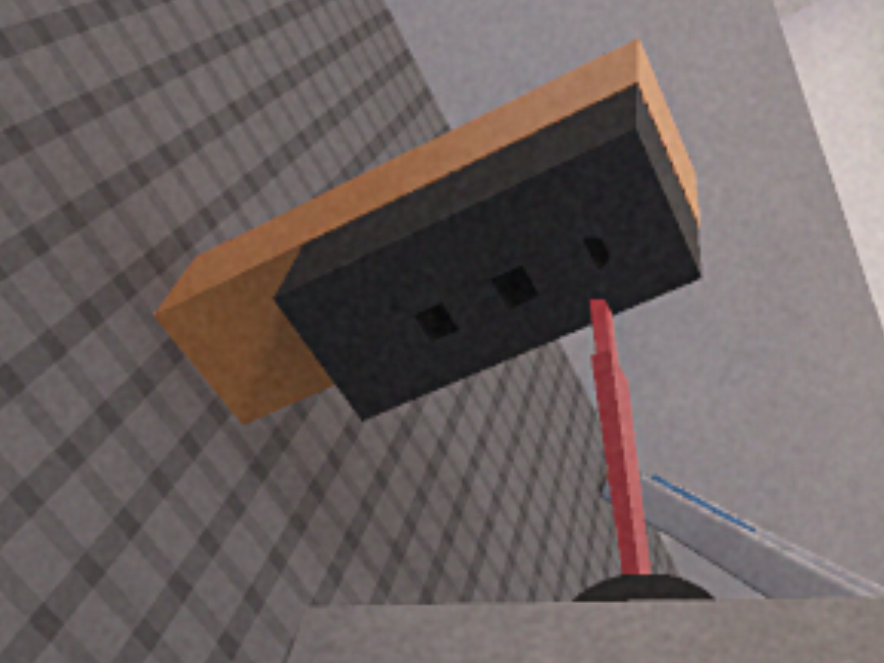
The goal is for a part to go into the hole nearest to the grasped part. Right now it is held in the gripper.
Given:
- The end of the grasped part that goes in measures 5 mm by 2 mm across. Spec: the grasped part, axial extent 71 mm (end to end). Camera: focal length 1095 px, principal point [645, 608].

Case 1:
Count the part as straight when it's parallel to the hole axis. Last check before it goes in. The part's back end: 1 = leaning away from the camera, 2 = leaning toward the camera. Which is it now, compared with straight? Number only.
1

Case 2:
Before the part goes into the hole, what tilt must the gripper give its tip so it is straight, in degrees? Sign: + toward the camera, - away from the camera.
-14°

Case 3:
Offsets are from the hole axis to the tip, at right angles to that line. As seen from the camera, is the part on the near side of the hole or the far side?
far

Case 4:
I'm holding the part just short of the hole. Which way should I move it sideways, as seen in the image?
Left.

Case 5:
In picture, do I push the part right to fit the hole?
No

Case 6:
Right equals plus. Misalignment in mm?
1.2 mm

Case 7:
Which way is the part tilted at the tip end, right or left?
Left

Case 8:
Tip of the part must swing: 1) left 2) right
2

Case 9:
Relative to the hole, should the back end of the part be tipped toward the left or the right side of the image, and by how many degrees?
Toward the left side, 8 degrees
